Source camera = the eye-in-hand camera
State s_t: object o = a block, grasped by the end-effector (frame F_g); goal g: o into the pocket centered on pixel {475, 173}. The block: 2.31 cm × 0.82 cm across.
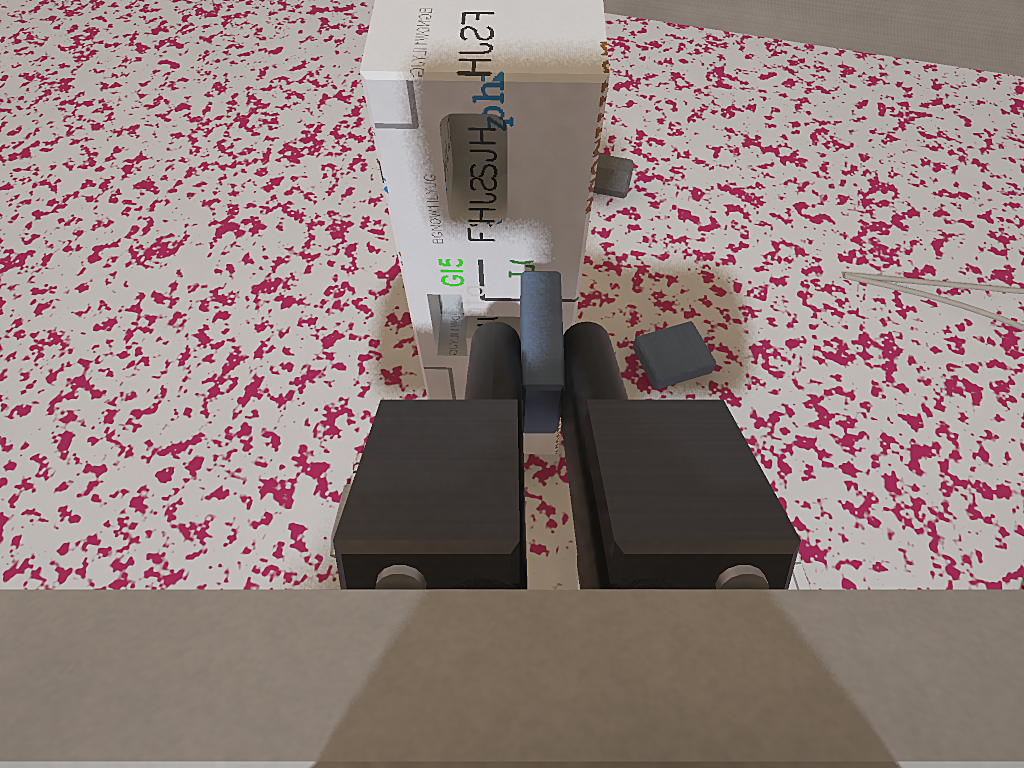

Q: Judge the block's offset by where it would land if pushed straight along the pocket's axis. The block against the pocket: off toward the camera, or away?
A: away

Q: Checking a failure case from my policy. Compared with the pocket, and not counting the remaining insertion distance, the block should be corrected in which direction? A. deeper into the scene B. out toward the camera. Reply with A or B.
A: B

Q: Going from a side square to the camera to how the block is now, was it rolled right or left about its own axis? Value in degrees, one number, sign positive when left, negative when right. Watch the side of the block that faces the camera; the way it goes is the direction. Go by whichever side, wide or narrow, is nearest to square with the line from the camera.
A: -2.7

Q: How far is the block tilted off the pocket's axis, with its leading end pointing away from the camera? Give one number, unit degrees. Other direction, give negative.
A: -5.2

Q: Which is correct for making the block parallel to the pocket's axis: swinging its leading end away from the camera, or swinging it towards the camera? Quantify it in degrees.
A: 5.2° away

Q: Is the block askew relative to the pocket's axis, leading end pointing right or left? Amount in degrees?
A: 1.2° left

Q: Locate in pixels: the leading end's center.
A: (538, 299)

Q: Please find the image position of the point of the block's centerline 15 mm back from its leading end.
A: (540, 360)

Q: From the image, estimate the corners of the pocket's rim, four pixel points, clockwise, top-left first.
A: (438, 113), (507, 114), (507, 224), (449, 223)

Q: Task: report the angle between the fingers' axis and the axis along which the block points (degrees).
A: 35.6

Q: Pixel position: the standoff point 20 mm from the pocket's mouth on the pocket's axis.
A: (470, 252)

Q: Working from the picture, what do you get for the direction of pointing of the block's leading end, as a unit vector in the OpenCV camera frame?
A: [0.00, -0.90, 0.44]

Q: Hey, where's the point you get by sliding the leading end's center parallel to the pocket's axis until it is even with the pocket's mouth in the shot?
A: (538, 265)

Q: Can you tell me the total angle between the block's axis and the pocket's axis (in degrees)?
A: 5.3
